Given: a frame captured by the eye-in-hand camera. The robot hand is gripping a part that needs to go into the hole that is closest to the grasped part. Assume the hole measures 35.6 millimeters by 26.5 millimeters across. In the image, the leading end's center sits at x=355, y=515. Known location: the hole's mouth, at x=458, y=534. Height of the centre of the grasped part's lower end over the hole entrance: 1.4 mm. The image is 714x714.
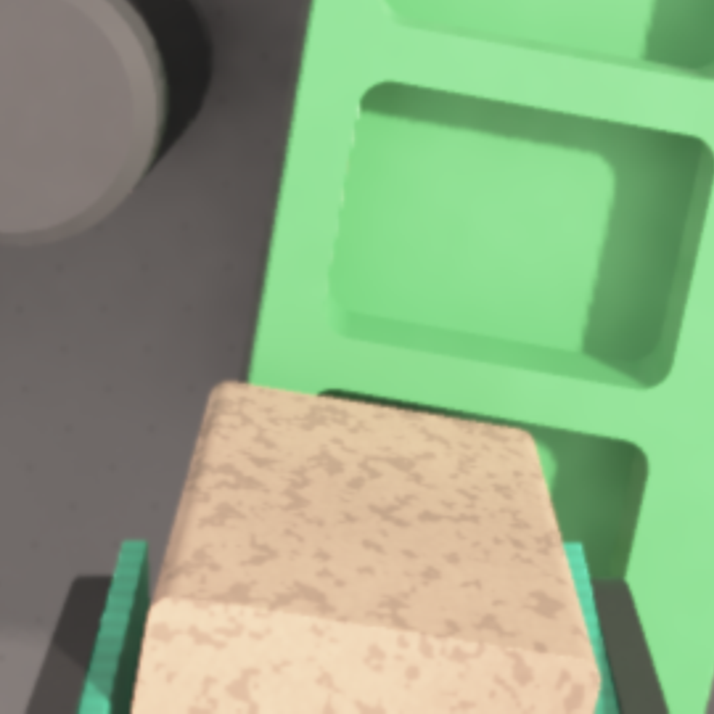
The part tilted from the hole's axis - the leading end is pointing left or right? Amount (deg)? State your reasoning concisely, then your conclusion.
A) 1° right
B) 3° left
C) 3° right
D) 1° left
Leading end at x=355, y=515
30 mm back along its center line: x=352, y=691
If it were straight, that would be at x=333, y=688
The difference has a component of 19.2 px right
At about 12.44 px/mm, that's 19.2 / 12.44 = 1.5 mm
Its tail end leans asin(1.5 / 30) = 3° that way, so its leading end points left
So: B
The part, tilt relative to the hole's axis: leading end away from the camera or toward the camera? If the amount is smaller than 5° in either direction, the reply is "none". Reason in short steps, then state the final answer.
Leading end at x=355, y=515
30 mm back along its center line: x=352, y=691
If it were straight, that would be at x=333, y=688
The difference has a component of 2.6 px away from the camera
At about 11.36 px/mm, that's 2.6 / 11.36 = 0.2 mm
Its tail end leans asin(0.2 / 30) = 0° that way
So: none
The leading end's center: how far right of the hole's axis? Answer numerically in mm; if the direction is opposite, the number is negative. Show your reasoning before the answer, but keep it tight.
Leading end at x=355, y=515, hole at x=458, y=534
Gap along the axis ≈ 1.4 mm
Pushed straight in, it lands at x=356, y=509
Its miss has a component of 103.5 px left
Scale that way ≈ 9.76 px/mm
Offset = 103.5 / 9.76 = 10.6 mm
So: -10.6
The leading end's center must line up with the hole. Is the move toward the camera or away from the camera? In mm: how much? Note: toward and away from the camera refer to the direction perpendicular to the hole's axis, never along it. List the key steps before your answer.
Leading end at x=355, y=515, hole at x=458, y=534
Gap along the axis ≈ 1.4 mm
Pushed straight in, it lands at x=356, y=509
Its miss has a component of 20.2 px toward the camera
Scale that way ≈ 9.11 px/mm
Offset = 20.2 / 9.11 = 2.2 mm
So: 2.2 mm away
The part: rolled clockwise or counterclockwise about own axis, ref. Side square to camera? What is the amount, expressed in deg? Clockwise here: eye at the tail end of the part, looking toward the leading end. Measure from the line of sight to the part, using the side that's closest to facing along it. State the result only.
10° clockwise
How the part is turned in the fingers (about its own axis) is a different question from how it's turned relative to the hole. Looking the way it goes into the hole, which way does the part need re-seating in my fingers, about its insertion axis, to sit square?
Counterclockwise
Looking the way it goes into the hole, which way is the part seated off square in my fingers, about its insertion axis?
Clockwise
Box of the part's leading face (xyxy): [174, 378, 537, 646]
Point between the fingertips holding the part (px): x=352, y=615
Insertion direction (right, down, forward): [0.01, -0.17, 0.99]
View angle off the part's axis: 27°
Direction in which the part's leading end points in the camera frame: [-0.04, -0.18, 0.98]
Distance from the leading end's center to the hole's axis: 10.8 mm
